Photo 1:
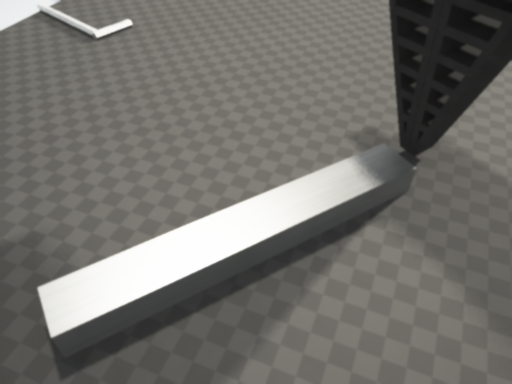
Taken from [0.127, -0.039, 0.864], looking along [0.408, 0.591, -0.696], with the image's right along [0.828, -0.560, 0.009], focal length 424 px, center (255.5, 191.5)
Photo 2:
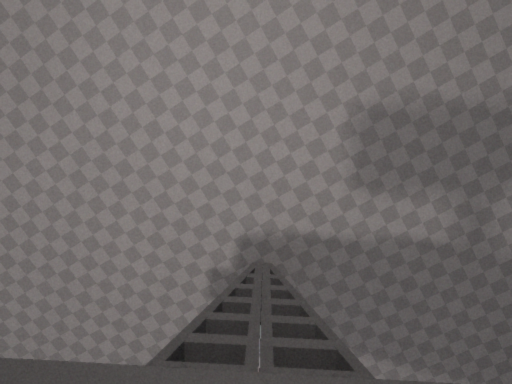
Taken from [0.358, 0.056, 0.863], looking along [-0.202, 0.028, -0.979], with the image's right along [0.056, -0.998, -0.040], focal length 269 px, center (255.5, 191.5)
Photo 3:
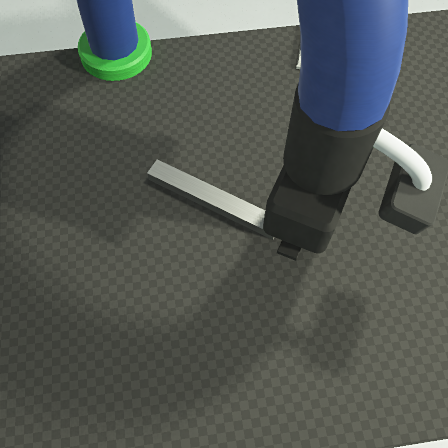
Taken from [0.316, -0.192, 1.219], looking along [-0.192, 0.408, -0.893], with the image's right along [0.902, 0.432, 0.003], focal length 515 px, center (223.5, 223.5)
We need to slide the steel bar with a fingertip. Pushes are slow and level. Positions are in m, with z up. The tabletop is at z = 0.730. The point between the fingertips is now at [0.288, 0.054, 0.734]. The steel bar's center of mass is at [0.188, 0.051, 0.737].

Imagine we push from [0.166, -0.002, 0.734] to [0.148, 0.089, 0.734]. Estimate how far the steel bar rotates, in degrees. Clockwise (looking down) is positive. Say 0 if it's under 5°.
34
